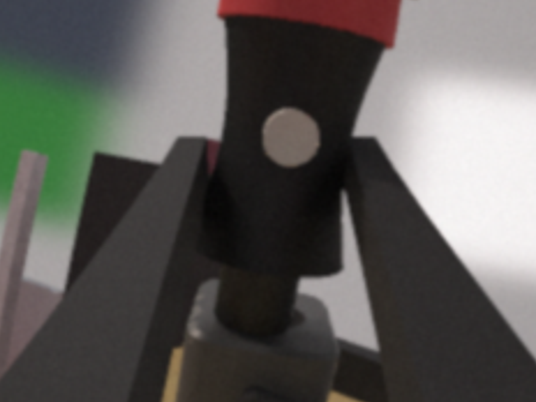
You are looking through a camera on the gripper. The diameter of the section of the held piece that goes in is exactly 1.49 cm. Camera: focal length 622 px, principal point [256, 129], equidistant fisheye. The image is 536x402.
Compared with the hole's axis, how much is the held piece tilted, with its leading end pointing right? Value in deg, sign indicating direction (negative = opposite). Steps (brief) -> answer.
Leading end at [251, 321]
50 mm back along its center line: [300, 59]
If it were straight, that would be at [300, 59]
The difference has a component of 0.0 px left
At about 5.53 px/mm, that's 0.0 / 5.53 = 0.0 mm
Its back end leans asin(0.0 / 50) = 0° that way
Answer: 0

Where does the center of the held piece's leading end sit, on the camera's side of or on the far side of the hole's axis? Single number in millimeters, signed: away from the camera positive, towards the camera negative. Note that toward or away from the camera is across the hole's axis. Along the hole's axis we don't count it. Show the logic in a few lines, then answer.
Leading end at [251, 321], hole at [270, 312]
Gap along the axis ≈ 0.8 mm
Pushed straight in, it lands at [250, 324]
Its miss has a component of 15.8 px towards the camera
Scale that way ≈ 1.74 px/mm
Offset = 15.8 / 1.74 = 9.1 mm
Answer: -9.1

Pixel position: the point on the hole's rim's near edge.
[268, 325]

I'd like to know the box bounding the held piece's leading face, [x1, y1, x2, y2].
[215, 307, 287, 336]

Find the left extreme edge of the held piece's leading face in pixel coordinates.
[215, 313]

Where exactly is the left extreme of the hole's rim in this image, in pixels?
[233, 305]

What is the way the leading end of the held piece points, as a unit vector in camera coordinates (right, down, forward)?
[-0.18, 0.98, 0.06]
